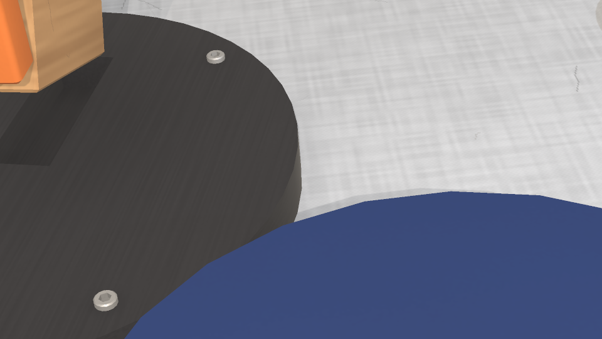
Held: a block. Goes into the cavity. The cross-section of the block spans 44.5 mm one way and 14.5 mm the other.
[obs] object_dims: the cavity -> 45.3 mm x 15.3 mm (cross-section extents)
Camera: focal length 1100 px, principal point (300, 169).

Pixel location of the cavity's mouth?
(52, 106)

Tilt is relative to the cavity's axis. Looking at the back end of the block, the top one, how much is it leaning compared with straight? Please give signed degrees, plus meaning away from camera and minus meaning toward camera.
+19°

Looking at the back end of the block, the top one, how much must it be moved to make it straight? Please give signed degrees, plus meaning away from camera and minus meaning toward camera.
-19°

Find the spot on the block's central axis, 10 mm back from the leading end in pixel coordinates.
(39, 26)

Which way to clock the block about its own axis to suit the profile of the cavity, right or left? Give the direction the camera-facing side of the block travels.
left

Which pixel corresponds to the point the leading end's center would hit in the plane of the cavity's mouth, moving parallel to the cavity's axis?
(56, 128)

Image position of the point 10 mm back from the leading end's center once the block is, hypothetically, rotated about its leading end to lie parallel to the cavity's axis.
(32, 32)

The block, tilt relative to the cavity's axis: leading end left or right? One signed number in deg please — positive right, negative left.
-9

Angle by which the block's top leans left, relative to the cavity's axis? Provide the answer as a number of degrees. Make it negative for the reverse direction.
-9

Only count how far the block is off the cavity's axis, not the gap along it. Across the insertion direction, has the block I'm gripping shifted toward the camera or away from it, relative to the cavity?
It has shifted toward the camera.

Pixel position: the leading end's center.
(42, 72)

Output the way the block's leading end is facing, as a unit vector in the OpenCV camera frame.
[0.01, 0.96, 0.27]
